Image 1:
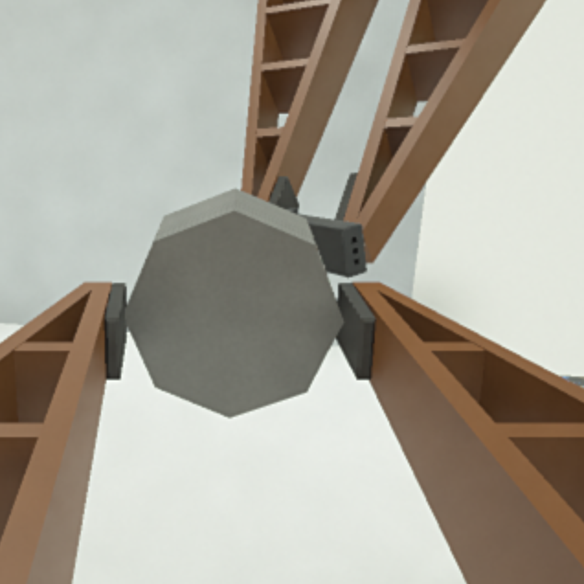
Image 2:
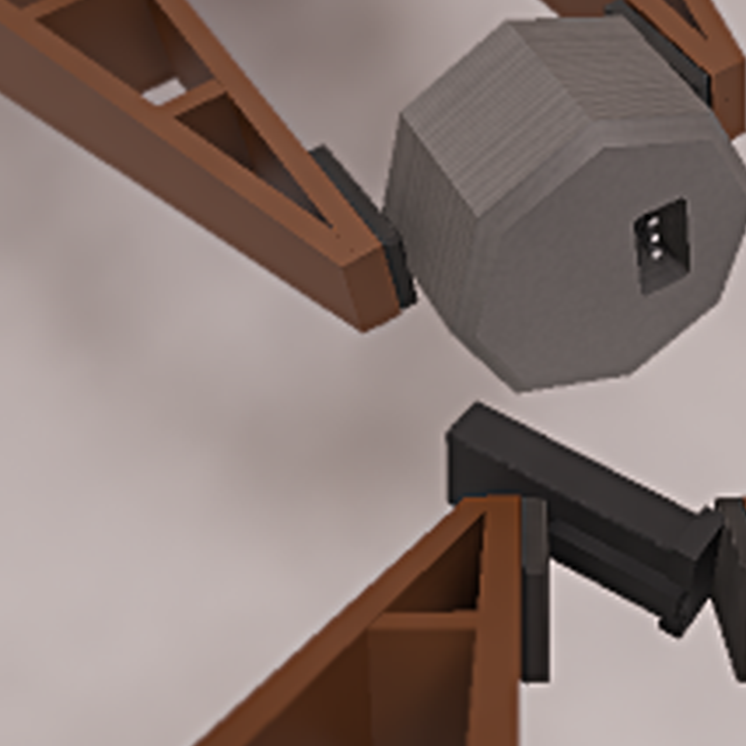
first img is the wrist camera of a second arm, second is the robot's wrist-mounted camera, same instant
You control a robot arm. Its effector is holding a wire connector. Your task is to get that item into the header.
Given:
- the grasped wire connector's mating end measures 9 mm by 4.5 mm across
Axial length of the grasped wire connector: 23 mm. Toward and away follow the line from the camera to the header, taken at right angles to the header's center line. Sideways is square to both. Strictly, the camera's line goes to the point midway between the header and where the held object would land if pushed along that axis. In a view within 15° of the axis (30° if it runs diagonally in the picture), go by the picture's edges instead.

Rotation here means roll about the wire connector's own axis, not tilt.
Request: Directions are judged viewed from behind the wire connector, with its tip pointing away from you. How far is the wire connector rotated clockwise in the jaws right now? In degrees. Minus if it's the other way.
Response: +3
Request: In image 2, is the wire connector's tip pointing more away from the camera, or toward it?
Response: away
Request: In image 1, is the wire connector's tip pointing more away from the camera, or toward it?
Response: toward
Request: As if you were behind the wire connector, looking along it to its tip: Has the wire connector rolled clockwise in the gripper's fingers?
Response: yes
